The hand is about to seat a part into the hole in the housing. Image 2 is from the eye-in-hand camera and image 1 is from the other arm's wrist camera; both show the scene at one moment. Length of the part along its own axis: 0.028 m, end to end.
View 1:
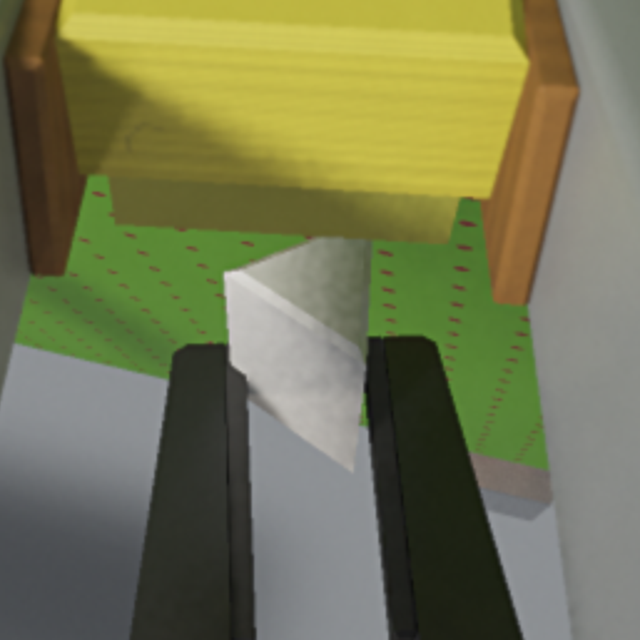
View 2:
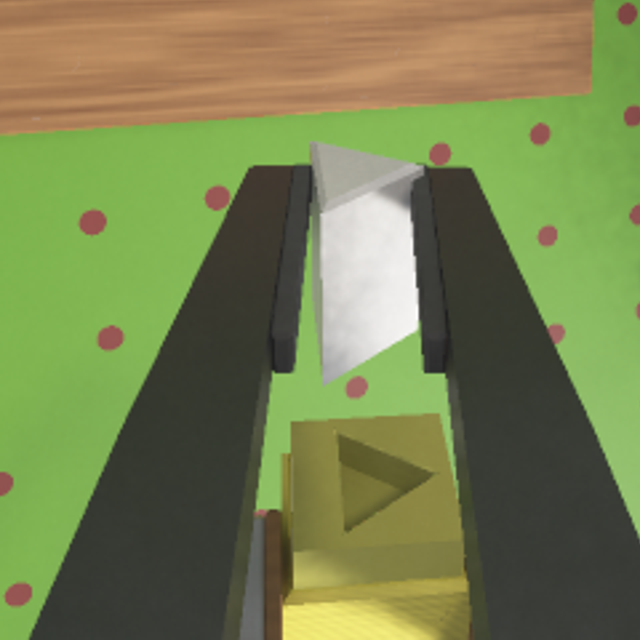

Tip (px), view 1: [321, 277]
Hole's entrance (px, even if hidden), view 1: [286, 115]
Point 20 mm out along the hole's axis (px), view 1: [279, 245]
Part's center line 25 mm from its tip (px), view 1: [316, 388]
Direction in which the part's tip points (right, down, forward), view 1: [-0.02, -0.64, -0.76]
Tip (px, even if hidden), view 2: [351, 340]
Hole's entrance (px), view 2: [372, 476]
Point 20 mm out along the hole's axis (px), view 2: [378, 374]
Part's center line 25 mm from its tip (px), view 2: [351, 188]
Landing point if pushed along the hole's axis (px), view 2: [345, 476]
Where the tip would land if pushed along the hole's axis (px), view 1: [339, 114]

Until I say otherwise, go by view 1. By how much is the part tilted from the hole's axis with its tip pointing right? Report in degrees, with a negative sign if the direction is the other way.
-2

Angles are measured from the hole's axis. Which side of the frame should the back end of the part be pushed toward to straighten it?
Left

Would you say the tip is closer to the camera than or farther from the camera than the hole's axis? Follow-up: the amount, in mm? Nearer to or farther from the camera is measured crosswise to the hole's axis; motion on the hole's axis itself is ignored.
Farther, 0.5 mm

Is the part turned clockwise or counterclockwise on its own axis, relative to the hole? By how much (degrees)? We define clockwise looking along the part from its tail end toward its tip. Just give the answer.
Counterclockwise, 3°
